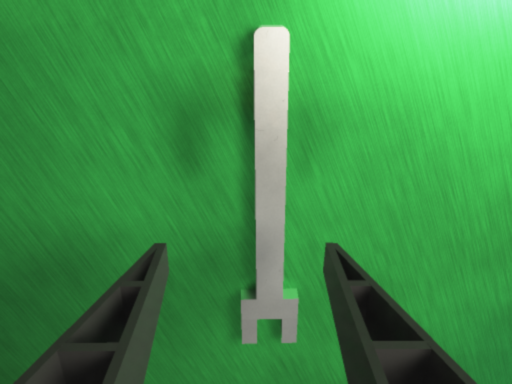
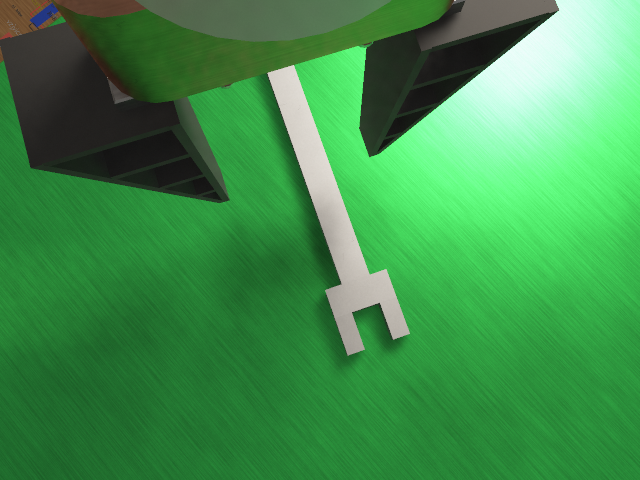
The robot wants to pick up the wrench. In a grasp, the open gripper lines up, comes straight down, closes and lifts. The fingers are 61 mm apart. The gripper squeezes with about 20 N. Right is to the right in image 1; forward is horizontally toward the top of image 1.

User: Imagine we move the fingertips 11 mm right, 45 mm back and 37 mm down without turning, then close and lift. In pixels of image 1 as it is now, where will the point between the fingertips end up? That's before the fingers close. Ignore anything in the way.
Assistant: [268, 284]

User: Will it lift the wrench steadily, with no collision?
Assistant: Yes
